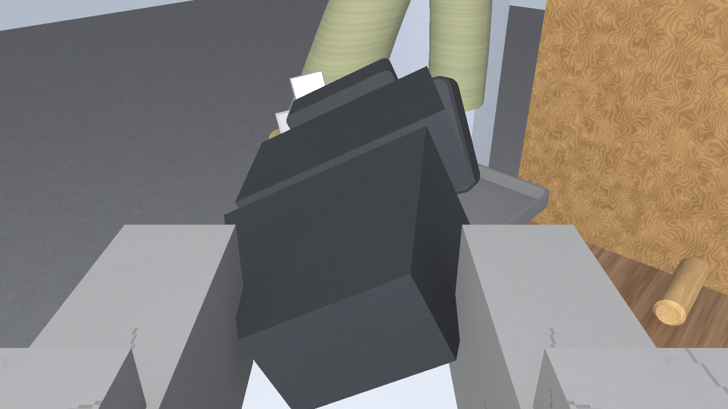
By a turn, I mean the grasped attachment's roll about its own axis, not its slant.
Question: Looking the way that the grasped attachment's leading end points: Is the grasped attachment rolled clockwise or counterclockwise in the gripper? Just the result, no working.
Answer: Counterclockwise
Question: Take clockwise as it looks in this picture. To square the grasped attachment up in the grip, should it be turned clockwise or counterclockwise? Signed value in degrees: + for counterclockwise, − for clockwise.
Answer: -25
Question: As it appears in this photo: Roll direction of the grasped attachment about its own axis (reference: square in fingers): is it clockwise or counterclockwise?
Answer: Counterclockwise
